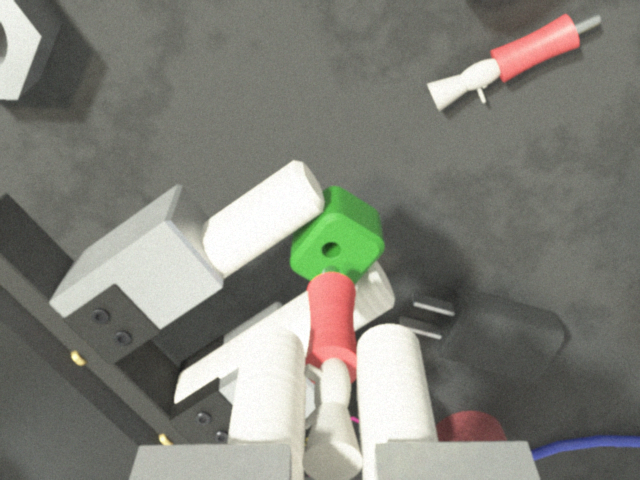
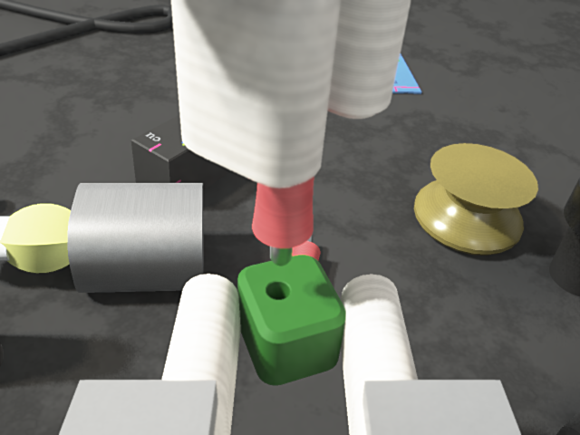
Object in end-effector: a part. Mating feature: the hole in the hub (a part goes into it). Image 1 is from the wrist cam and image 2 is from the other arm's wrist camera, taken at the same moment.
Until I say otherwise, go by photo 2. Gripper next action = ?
It's lined up and straight, so slide it straight in.
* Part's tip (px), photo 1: (331,271)
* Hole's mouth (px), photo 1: (331,250)
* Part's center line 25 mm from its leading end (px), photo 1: (331,339)
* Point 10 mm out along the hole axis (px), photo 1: (331,273)
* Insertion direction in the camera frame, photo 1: [0.01, -0.52, 0.85]
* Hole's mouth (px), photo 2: (278,290)
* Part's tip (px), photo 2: (280,259)
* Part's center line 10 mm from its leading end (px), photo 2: (283,221)
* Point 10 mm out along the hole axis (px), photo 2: (280,255)
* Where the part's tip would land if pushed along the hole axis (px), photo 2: (278,290)
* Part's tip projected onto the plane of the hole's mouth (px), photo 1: (331,250)
